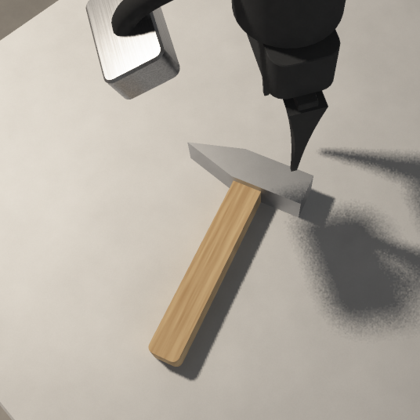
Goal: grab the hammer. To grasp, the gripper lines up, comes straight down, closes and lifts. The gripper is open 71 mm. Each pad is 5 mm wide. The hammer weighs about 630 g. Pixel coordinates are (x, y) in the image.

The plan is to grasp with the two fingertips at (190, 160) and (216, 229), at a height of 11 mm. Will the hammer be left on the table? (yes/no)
yes
